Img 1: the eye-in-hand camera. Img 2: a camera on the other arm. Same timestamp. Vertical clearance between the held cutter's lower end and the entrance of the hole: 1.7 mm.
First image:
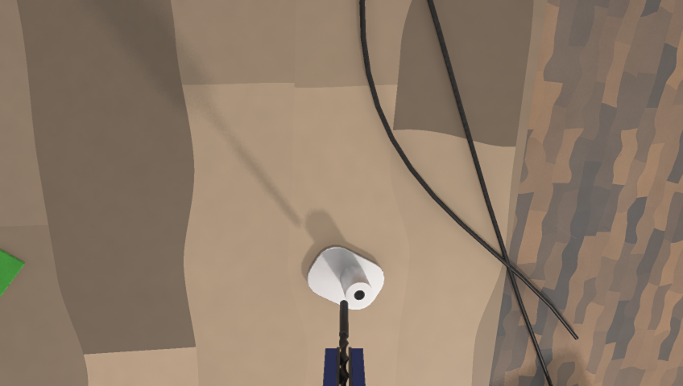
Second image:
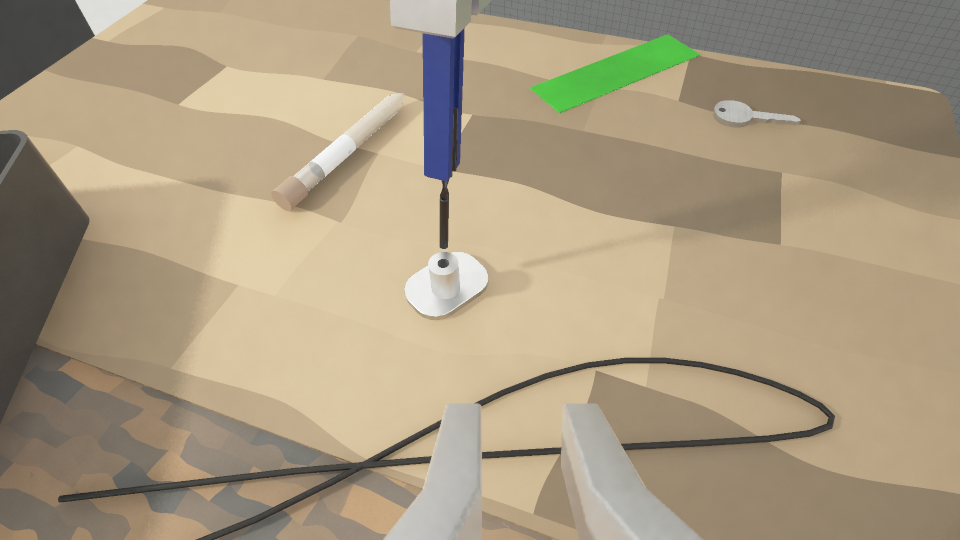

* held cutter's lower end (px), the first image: [344, 303]
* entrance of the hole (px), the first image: [359, 295]
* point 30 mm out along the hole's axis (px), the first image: [375, 334]
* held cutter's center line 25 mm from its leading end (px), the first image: [344, 336]
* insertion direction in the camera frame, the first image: [-0.17, -0.28, 0.94]
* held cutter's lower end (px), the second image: [443, 246]
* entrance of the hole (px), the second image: [443, 263]
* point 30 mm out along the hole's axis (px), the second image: [438, 212]
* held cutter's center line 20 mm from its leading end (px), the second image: [444, 208]
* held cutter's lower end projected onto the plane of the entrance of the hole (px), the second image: [443, 249]
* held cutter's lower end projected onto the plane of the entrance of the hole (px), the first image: [343, 301]
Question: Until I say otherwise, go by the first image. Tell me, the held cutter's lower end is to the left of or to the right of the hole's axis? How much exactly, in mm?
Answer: 8 mm left
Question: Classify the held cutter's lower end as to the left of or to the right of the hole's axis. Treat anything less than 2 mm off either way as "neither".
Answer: left
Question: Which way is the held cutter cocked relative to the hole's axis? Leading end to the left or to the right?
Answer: right
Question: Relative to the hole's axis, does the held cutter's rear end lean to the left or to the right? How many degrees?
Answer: 9° left
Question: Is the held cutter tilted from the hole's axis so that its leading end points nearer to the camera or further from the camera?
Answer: further
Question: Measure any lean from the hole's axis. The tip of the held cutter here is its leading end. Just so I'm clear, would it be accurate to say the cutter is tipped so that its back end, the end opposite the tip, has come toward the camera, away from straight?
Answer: Yes
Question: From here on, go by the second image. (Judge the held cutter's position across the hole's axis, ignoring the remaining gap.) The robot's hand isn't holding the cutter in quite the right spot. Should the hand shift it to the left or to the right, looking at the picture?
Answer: It should shift it to the left.
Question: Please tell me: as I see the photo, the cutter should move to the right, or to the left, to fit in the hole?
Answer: To the left
